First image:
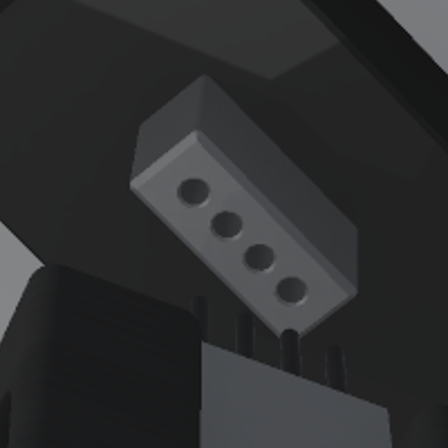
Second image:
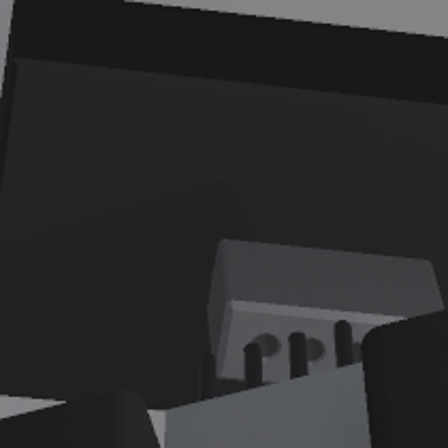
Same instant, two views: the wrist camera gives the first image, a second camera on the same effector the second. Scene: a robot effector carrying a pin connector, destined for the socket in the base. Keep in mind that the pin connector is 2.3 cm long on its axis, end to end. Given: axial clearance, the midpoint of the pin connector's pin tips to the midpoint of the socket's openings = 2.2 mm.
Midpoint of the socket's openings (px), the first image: [243, 242]
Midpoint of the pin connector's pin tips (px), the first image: [267, 328]
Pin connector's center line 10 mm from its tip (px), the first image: [271, 441]
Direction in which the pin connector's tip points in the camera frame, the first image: [0.00, -0.35, 0.94]
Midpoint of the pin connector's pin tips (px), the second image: [275, 344]
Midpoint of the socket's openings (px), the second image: [332, 353]
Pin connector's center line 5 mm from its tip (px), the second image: [277, 396]
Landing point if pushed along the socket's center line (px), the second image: [271, 323]
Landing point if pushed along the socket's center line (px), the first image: [268, 307]

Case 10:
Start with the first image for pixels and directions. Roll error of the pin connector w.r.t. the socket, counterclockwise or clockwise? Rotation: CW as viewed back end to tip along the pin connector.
Counterclockwise

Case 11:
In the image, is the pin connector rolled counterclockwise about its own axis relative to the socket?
Yes

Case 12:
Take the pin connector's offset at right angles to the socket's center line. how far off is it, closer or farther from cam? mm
farther, 3.7 mm

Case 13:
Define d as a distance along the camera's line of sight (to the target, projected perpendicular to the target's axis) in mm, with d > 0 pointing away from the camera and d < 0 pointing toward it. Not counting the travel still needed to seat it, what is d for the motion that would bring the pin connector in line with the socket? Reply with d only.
-3.7

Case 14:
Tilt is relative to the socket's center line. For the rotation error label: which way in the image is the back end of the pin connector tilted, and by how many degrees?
Right, 3°

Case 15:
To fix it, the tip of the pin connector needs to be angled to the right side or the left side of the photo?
It needs to be angled to the right side.

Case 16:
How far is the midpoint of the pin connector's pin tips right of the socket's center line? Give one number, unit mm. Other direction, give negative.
1.6

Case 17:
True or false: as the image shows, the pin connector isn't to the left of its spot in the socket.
True

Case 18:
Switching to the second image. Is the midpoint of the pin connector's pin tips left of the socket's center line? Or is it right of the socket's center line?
Left

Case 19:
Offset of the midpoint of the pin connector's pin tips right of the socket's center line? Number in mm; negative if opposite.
-3.0

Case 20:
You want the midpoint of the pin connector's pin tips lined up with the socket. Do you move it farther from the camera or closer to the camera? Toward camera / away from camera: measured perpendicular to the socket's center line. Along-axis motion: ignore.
Farther

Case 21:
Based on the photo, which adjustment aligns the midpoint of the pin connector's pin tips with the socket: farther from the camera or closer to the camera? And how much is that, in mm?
2.6 mm farther
